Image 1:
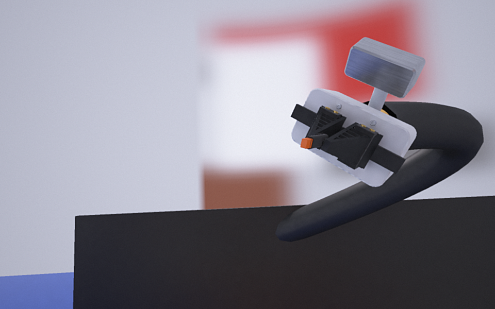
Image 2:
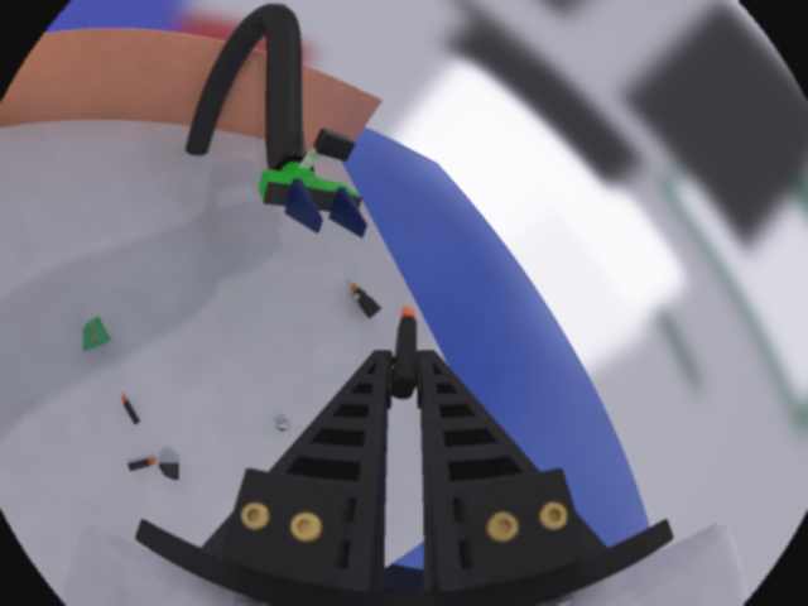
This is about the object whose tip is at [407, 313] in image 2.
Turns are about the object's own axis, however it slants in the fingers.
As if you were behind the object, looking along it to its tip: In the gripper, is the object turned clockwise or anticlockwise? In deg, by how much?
Clockwise, 14°

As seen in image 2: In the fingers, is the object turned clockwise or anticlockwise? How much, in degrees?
Clockwise, 14°

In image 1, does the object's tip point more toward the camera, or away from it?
Toward
